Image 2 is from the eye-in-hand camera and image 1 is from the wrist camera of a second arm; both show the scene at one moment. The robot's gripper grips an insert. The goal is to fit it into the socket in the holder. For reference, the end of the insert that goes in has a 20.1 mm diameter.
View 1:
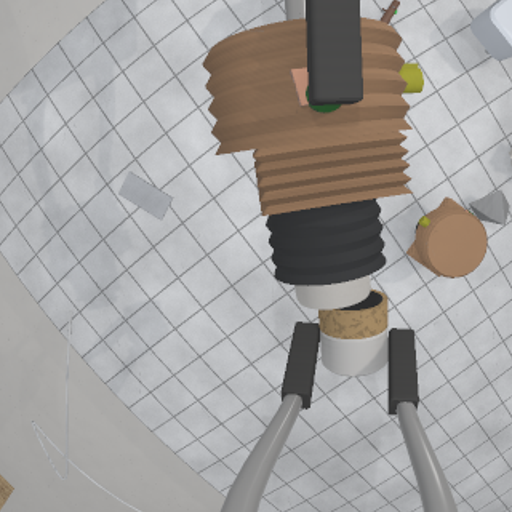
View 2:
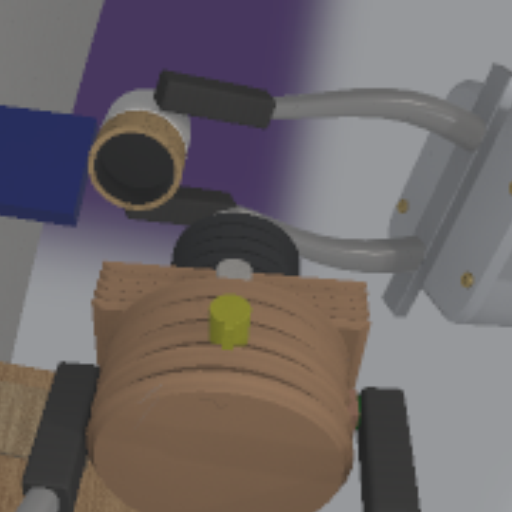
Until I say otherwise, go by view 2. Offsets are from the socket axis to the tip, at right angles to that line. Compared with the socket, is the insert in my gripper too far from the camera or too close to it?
It's too far from the camera.
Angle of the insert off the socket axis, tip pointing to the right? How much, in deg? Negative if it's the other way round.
-1
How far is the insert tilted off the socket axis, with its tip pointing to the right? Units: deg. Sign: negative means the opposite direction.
-1
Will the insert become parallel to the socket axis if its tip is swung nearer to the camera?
no
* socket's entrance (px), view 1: (352,299)
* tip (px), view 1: (334,295)
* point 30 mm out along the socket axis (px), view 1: (349,211)
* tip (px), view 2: (237,241)
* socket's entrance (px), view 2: (134,169)
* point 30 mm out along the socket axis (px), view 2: (112,236)
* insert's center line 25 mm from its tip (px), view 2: (231,313)
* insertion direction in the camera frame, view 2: [0.06, -0.58, 0.82]
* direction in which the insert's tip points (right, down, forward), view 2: [0.06, -0.64, 0.76]
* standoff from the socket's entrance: 12.0 mm
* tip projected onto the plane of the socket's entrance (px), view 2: (240,214)
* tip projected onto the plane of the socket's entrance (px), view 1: (336,335)
